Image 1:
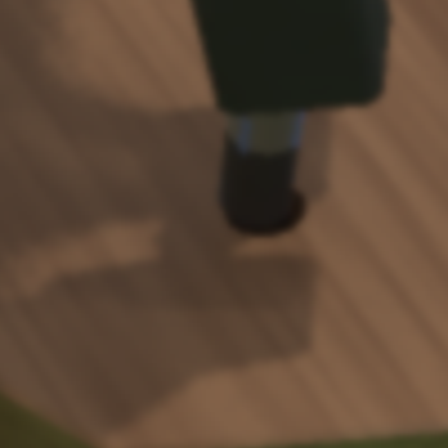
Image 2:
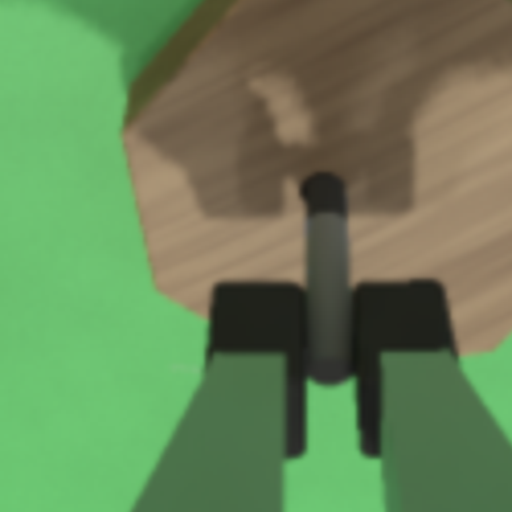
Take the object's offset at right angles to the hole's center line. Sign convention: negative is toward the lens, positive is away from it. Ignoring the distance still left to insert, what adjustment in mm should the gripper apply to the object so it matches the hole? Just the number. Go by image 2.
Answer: 0.7
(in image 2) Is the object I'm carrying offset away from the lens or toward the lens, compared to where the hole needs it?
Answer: It's offset toward the lens.
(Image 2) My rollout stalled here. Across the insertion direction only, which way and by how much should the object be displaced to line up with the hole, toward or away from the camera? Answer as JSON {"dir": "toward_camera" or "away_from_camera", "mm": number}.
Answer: {"dir": "away_from_camera", "mm": 0.7}
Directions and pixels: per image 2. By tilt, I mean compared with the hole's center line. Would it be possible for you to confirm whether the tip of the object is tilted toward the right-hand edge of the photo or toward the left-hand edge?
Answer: It is tilted toward the right-hand edge.
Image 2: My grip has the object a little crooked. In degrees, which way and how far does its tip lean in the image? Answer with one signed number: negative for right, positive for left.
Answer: -2°
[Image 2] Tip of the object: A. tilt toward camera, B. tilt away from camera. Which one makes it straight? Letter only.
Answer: B
